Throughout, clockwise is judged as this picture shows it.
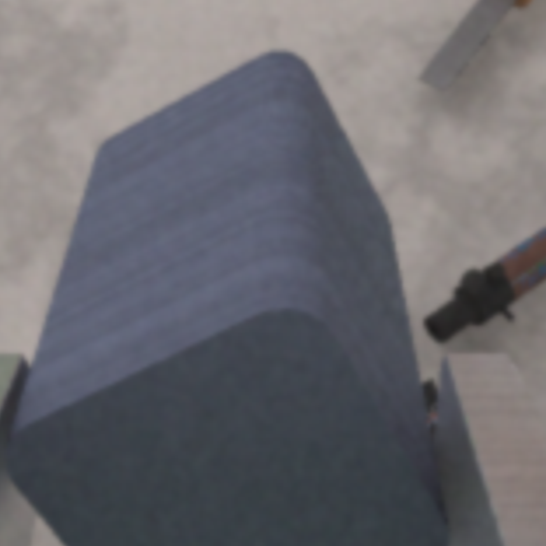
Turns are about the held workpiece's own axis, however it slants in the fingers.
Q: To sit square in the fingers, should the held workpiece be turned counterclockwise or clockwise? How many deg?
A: Clockwise, 29 degrees
